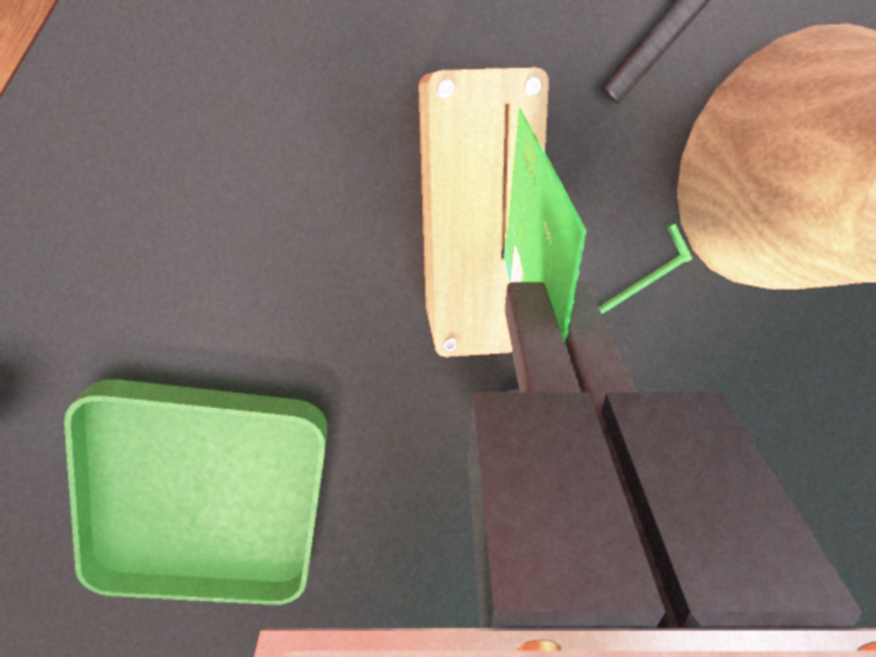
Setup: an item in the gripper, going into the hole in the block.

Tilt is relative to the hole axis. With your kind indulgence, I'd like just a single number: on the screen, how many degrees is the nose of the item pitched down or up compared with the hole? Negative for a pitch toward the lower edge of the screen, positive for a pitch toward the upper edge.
+12°
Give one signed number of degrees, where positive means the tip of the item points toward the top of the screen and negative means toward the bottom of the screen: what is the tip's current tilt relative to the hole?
12
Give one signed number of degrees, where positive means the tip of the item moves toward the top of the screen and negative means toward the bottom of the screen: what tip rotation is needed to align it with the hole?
-12
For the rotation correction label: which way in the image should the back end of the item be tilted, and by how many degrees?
Right, 5°
